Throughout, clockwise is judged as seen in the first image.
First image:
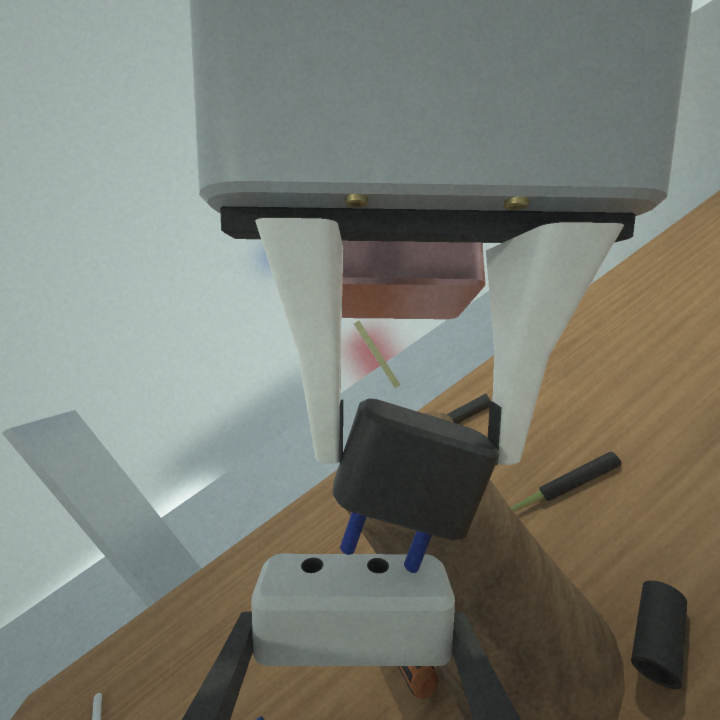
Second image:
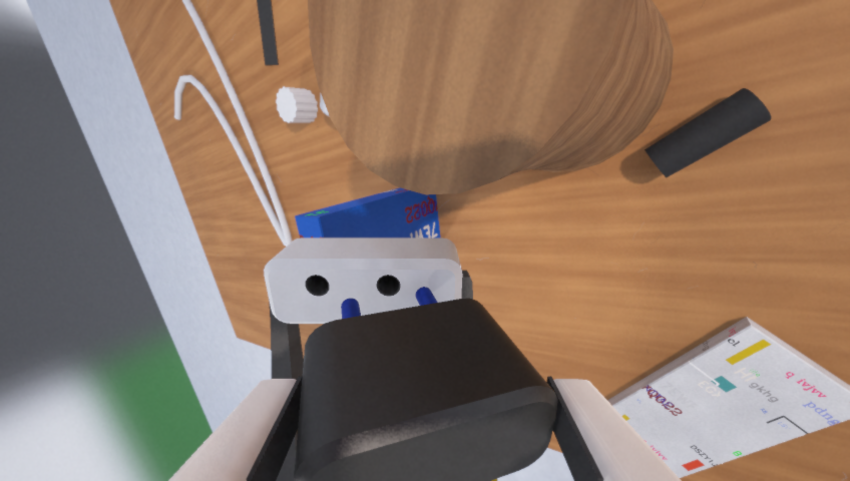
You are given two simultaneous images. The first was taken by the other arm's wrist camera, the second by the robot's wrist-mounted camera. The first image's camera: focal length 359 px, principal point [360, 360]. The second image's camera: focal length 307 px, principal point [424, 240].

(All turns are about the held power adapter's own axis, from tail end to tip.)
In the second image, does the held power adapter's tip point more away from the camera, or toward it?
away
